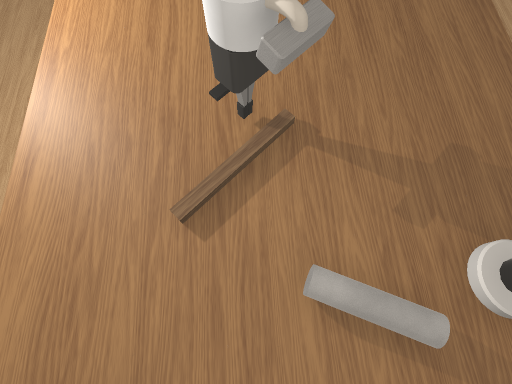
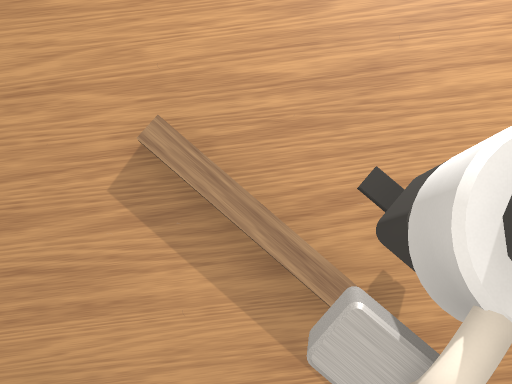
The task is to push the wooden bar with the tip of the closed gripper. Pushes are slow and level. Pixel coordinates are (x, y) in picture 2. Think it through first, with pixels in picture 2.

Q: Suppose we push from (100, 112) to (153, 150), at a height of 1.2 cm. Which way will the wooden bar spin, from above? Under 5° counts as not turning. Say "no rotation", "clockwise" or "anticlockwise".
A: Center of mass: (276, 238)
The line of the push goes through the center of mass.
That leaves almost no lever to turn it.
Answer: no rotation
